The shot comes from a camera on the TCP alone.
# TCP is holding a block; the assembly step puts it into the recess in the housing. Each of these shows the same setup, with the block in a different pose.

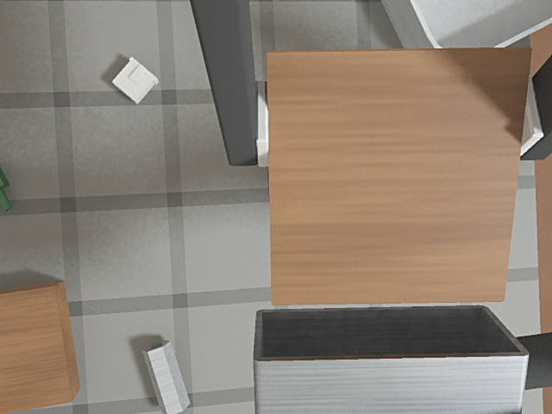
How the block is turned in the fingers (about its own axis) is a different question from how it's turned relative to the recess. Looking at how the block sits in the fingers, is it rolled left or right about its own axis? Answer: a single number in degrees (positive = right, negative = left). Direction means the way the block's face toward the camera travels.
0
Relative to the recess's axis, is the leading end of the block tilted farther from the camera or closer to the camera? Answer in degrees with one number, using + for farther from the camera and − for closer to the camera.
0
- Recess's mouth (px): (380, 330)
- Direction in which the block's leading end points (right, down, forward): [0.01, 0.97, 0.26]

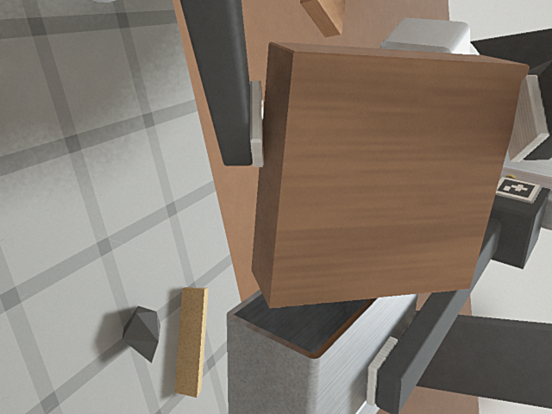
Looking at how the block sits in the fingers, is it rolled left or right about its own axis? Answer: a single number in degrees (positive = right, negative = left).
16
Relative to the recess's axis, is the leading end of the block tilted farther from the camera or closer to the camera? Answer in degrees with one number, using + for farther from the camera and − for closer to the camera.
-2
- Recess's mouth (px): (337, 277)
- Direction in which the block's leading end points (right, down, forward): [-0.09, 0.92, 0.39]

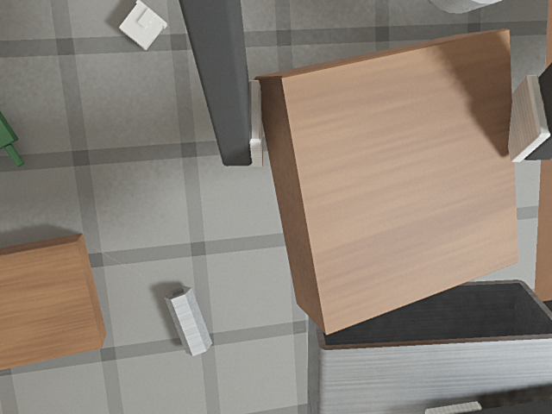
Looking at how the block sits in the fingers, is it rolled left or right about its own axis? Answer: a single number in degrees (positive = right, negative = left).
20
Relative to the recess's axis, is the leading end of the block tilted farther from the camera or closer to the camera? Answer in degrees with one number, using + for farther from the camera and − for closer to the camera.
-4
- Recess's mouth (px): (430, 311)
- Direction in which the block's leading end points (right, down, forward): [0.18, 0.94, 0.30]

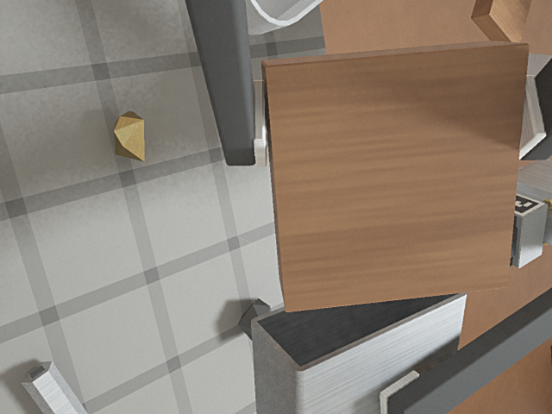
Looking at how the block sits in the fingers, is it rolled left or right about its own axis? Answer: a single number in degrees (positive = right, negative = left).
4
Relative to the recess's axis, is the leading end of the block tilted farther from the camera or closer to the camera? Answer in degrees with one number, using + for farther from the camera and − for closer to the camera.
-4
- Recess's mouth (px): (362, 306)
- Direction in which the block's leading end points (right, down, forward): [0.08, 0.94, 0.34]

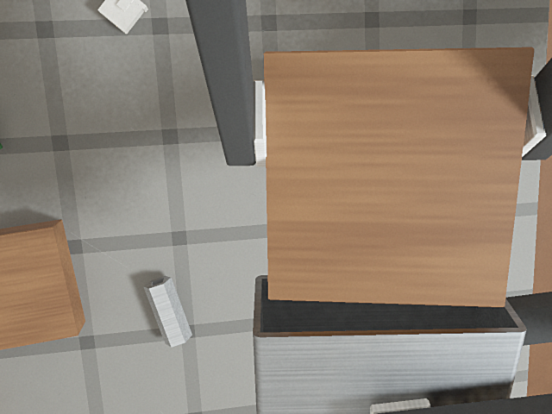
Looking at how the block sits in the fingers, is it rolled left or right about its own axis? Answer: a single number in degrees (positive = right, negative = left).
-6
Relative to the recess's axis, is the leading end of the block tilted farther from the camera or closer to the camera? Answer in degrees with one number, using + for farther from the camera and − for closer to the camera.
-10
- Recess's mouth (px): (380, 301)
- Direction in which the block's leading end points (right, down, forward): [0.01, 0.96, 0.27]
